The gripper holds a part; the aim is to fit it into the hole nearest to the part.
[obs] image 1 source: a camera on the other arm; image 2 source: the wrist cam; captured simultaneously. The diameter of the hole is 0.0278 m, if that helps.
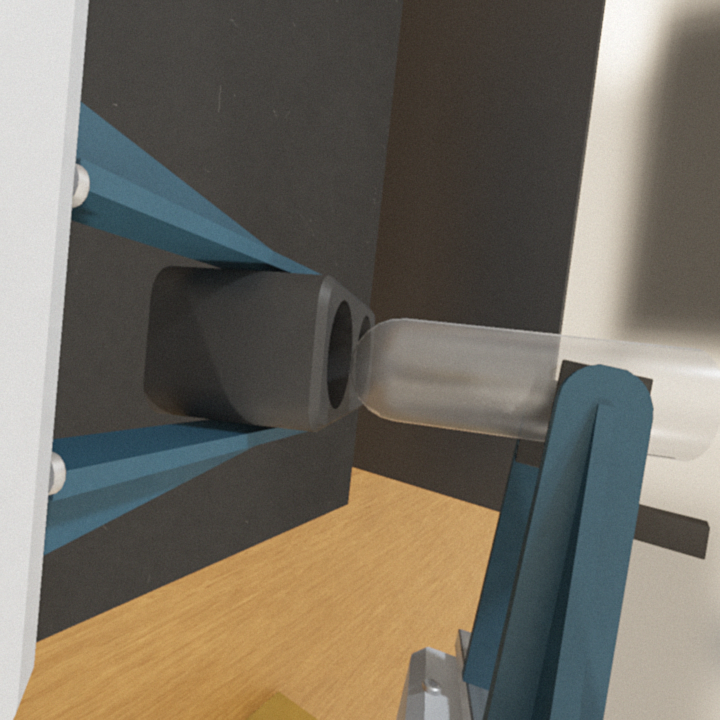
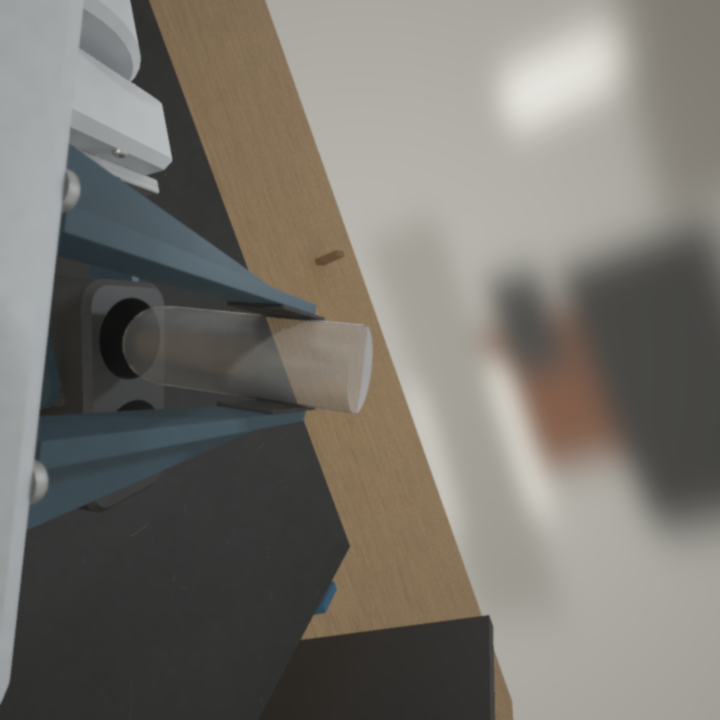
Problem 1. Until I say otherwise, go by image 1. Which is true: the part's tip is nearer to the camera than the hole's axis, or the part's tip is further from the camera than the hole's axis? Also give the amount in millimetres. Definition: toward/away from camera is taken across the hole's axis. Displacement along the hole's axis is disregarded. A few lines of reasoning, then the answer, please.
Image 1: leading end at (351, 363), hole at (341, 354)
Image 2: leading end at (135, 341), hole at (132, 338)
Let g be the gap along the axis, d the offset away from image 1's camera, and s the offset downward in image 1
s ≈ 2.0 mm
In image 1 it looks 2.9 mm out along the axis: 0.98 g + 0.21 d = 2.9
In image 2 it looks 0.8 mm across the axis (down is positive): 0.99 d + 0.13 s = 0.8
Solving: g = 2.8 mm, d = 0.5 mm
=> 0.5 mm further
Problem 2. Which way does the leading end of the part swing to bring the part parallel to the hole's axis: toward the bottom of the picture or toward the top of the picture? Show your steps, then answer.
Leading end at (351, 363)
50 mm back along its center line: (557, 388)
If it were straight, that would be at (558, 383)
The difference has a component of 5.7 px toward the bottom of the picture
At about 4.21 px/mm, that's 5.7 / 4.21 = 1.4 mm
Its rear end leans asin(1.4 / 50) = 2° that way, so its leading end points toward the top of the picture
=> Down
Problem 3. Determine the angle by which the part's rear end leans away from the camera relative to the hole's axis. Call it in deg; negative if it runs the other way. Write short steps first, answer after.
If it were straight, the part would be seen about 79° from end-on
It's seen about 80° from end-on
Its rear end leans 80 - 79 = 1° further from the camera, so its leading end points nearer to the camera
=> 1
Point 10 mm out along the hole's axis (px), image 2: (157, 341)
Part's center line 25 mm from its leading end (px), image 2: (200, 349)
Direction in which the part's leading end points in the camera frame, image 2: [-0.96, -0.12, 0.25]
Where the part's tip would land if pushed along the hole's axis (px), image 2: (128, 340)
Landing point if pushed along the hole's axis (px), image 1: (340, 362)
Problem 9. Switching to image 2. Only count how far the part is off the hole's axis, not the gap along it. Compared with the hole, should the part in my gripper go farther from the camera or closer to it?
It should go farther from the camera.
